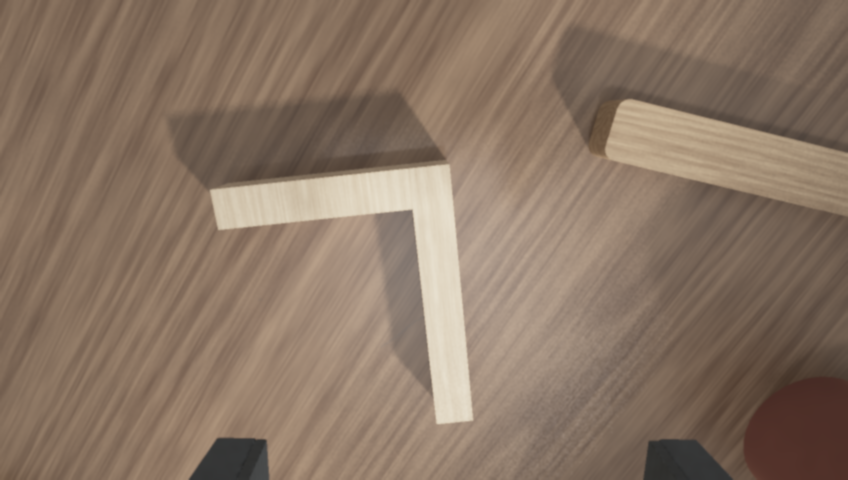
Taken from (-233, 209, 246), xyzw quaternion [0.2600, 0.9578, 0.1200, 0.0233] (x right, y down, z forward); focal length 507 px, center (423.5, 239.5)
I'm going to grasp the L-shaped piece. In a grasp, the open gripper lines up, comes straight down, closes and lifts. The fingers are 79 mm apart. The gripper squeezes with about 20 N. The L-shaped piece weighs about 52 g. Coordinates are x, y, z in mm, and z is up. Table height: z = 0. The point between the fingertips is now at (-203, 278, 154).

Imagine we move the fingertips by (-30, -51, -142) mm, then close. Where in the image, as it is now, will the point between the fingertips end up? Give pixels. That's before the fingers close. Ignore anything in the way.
(435, 148)

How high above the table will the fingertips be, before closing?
12 mm

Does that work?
No.
